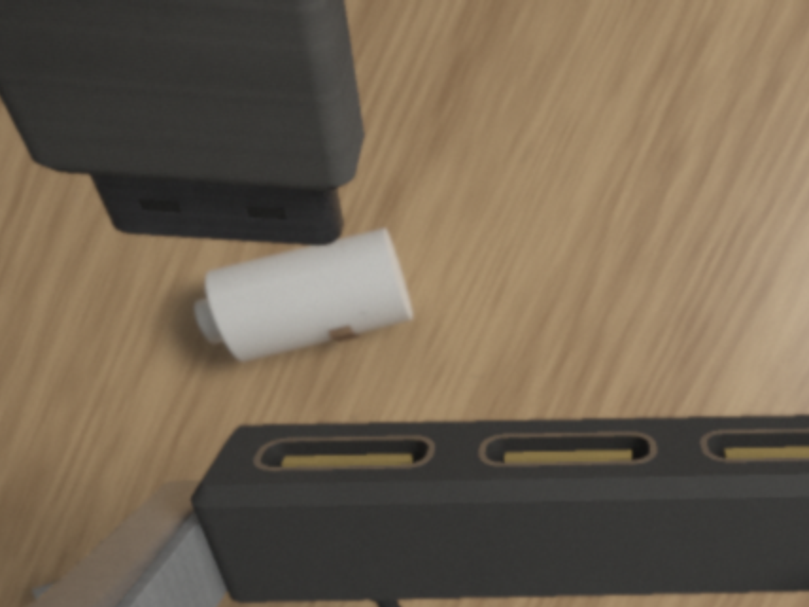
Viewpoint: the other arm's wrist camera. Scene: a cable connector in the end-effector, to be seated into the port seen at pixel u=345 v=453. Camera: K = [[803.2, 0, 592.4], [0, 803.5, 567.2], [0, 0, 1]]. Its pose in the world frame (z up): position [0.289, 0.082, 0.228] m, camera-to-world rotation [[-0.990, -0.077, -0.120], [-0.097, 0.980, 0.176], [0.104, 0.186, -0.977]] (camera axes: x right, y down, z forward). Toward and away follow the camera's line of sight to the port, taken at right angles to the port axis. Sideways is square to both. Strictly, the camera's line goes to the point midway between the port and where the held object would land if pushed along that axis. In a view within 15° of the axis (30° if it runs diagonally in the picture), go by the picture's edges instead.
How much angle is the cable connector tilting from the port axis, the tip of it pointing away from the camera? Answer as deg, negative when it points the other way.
18
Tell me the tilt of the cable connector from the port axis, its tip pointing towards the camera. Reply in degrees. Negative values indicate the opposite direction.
-18
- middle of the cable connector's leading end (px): (231, 224)
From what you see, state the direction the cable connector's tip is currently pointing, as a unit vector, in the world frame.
[-0.05, 0.68, -0.73]
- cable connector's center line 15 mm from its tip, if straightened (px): (168, 6)
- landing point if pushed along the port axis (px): (311, 502)
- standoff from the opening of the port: 28 mm
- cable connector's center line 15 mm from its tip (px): (167, 27)
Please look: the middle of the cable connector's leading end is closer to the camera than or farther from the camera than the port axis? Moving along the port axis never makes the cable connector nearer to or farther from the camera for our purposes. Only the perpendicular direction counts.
closer
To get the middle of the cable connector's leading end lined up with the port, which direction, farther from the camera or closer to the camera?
farther
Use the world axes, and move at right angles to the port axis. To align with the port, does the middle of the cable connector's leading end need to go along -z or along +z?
-z
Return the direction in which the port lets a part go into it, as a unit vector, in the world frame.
[-0.15, 0.86, -0.49]
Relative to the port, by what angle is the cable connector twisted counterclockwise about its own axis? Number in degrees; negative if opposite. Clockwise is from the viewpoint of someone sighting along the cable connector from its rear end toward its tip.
1
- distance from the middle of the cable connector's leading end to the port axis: 10 mm
